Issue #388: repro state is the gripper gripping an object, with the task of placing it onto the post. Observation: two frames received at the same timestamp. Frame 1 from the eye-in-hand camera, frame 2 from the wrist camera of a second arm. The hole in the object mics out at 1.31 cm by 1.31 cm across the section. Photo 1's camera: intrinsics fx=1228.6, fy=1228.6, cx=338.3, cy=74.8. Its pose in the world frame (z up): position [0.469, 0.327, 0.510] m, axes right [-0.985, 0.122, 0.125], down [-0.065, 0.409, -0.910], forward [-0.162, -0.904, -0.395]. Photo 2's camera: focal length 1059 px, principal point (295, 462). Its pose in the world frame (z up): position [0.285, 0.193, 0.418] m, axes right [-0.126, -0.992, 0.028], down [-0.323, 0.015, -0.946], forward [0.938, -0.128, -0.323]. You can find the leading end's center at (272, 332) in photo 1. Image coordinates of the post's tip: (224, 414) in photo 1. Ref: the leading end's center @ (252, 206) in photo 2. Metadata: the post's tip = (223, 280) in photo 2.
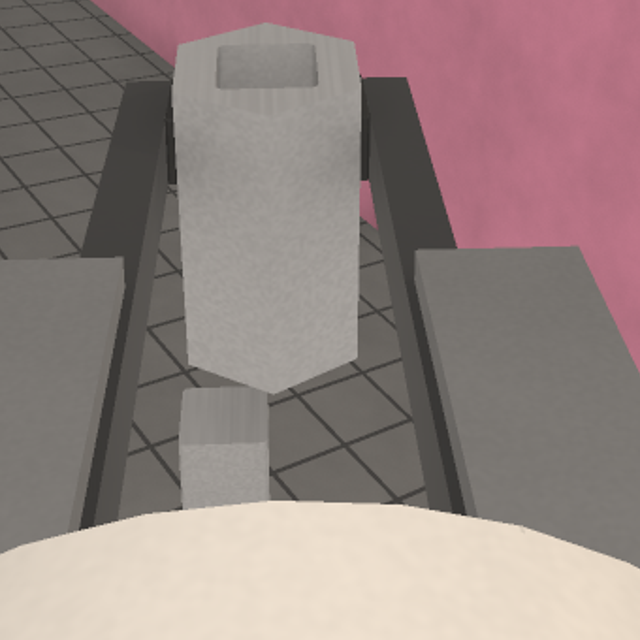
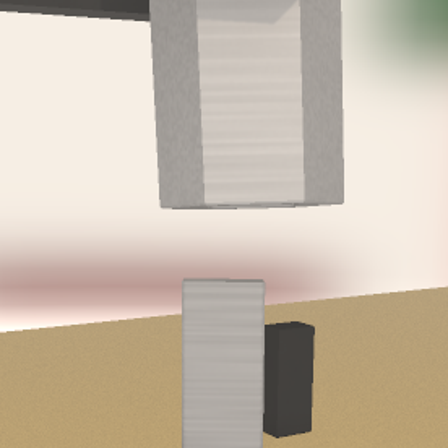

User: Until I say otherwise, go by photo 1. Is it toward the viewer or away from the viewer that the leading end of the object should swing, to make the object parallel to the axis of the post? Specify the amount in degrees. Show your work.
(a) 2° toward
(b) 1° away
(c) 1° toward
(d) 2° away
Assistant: If it were straight, the object would be seen about 54° from end-on
It's seen about 52° from end-on
Its tail end leans 54 - 52 = 2° toward the viewer, so its leading end points away from the viewer
Answer: a
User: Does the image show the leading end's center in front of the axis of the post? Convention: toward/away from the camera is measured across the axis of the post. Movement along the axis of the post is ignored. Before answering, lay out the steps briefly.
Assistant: Photo 1: leading end at (272, 332), post at (224, 414)
Photo 2: leading end at (252, 206), post at (223, 280)
Let g be the gap along the axis, d the offset away from photo 1's camera, and s the offset to the right in photo 1
s ≈ 7.4 mm
In photo 1 it looks 11.1 mm out along the axis: 0.78 g + 0.63 d - 0.02 s = 11.1
In photo 2 it looks 4.3 mm across the axis (right is positive): 1.0 d + 0.03 s = 4.3
Solving: g = 11.1 mm, d = 4.1 mm
Answer: no
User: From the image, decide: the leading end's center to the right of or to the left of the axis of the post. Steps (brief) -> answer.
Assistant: Leading end at (272, 332), post at (224, 414)
Gap along the axis ≈ 11.2 mm
Pushed straight on, it lands at (273, 394)
Its miss has a component of 50.0 px to the right
Scale that way ≈ 6.77 px/mm
Offset = 50.0 / 6.77 = 7.4 mm
Answer: right
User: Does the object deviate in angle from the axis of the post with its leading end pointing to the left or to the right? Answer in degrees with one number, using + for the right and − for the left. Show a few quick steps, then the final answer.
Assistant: Leading end at (272, 332)
30 mm back along its center line: (268, 154)
If it were straight, that would be at (269, 149)
The difference has a component of 0.9 px to the left
At about 7.37 px/mm, that's 0.9 / 7.37 = 0.1 mm
Its tail end leans asin(0.1 / 30) = 0° that way
Answer: 0
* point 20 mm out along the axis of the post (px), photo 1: (219, 299)
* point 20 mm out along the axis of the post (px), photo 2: (224, 148)
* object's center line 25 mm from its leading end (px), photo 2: (246, 27)
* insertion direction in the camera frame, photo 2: [-0.02, 0.98, 0.21]
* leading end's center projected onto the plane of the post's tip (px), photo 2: (251, 282)
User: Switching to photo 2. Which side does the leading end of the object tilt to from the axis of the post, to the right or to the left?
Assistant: right
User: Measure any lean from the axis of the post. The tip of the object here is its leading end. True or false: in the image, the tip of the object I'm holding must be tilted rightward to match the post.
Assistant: False
